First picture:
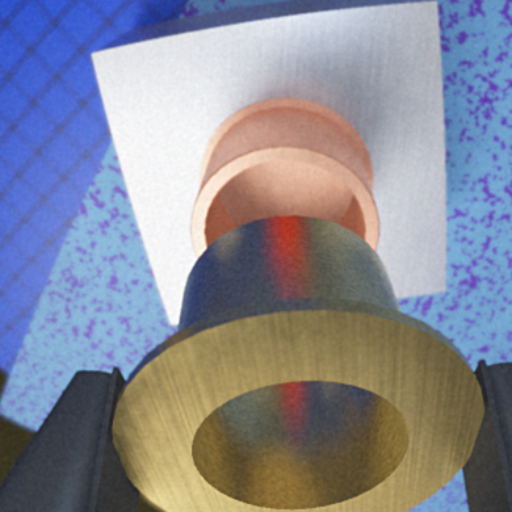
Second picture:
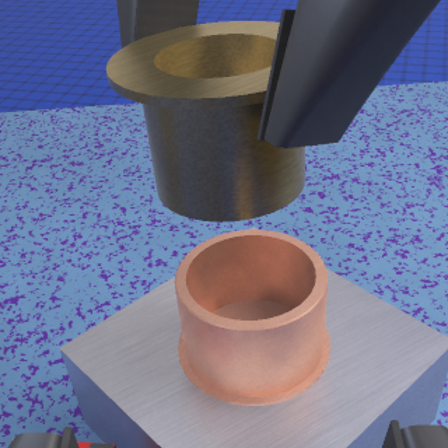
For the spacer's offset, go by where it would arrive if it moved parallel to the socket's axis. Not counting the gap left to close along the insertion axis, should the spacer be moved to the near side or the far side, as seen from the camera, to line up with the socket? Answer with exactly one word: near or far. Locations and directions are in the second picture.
far

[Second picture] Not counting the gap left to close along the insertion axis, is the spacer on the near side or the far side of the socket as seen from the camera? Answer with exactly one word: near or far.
near

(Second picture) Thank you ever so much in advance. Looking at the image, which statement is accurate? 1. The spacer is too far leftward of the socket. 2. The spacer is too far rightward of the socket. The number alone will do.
1

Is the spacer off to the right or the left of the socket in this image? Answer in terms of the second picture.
The left

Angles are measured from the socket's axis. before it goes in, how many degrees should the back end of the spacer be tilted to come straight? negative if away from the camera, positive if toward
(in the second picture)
+3°

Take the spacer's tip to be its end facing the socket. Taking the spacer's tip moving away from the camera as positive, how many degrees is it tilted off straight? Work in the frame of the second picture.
-3°

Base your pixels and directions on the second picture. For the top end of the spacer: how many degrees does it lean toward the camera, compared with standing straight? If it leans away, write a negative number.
-3°
